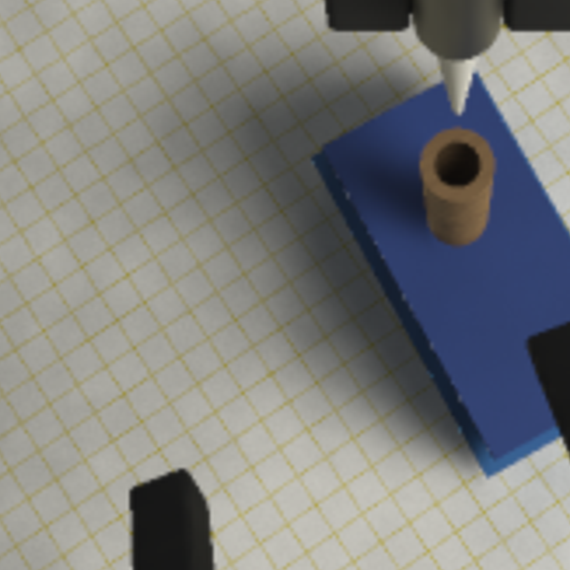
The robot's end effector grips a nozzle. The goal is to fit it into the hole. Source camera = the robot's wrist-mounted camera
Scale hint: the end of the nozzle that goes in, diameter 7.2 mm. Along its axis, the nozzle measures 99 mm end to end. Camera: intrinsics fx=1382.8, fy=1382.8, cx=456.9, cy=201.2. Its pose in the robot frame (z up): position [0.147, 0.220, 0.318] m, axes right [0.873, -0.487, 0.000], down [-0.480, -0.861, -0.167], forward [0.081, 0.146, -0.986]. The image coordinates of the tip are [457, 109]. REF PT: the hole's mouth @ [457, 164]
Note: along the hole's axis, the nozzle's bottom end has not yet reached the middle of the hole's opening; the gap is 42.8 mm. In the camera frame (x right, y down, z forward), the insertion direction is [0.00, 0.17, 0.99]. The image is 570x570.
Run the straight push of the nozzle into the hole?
Yes. It's lined up and straight, so guide it straight in.

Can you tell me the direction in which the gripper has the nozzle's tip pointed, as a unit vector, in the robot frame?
[0.00, 0.00, -1.00]

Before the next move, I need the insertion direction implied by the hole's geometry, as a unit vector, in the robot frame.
[0.00, 0.00, -1.00]

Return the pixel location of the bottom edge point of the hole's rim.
[457, 187]

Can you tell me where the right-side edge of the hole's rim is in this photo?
[480, 164]

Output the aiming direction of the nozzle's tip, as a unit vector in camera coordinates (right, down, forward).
[0.00, 0.17, 0.99]

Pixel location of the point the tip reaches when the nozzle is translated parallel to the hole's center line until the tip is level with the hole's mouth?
[457, 164]
